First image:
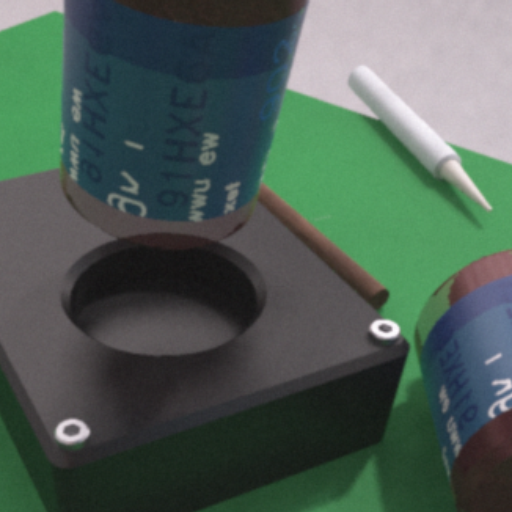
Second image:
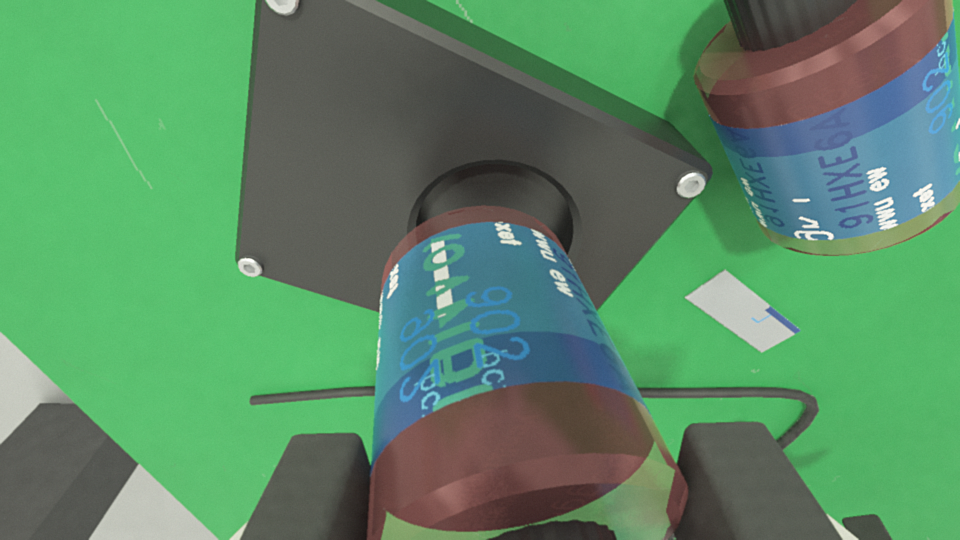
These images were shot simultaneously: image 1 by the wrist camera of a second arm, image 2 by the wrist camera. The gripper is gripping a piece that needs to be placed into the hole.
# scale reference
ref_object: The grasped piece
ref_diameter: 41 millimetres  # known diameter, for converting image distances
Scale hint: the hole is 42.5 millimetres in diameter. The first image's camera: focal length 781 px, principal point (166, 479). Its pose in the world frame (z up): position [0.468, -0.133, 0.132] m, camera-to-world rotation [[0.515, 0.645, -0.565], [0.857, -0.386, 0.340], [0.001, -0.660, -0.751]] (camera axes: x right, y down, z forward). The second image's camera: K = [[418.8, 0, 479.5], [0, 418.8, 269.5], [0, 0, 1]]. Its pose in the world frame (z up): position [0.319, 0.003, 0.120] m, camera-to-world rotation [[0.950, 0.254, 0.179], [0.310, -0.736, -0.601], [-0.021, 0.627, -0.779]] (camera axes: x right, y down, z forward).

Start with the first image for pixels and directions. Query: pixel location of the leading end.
(157, 192)
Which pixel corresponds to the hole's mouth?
(163, 288)
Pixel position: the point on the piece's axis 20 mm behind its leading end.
(171, 99)
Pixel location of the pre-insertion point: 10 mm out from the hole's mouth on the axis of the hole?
(163, 249)
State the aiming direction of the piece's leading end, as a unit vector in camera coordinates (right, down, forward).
[-0.13, 0.57, 0.81]
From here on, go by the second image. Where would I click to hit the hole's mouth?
(494, 241)
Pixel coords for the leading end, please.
(475, 281)
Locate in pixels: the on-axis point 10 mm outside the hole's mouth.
(494, 264)
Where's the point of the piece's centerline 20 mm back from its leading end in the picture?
(490, 349)
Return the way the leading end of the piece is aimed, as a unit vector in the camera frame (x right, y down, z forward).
[-0.15, -0.61, 0.78]
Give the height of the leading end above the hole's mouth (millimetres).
20.3
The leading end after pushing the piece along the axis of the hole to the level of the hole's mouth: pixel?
(478, 231)
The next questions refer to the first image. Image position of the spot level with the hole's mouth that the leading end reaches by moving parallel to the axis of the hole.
(158, 275)
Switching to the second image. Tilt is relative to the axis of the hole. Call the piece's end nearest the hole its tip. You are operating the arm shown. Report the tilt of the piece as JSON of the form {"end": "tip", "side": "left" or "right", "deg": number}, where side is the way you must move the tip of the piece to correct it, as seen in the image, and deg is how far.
{"end": "tip", "side": "right", "deg": 10}
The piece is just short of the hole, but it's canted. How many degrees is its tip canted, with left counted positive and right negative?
+10°
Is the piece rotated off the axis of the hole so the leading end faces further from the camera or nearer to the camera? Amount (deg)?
1° further
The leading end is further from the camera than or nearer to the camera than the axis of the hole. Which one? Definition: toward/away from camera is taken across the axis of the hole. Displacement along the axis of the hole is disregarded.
Nearer
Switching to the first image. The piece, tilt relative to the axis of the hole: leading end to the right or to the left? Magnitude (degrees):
8° left
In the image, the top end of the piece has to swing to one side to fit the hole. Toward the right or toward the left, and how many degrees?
Toward the left, 8°
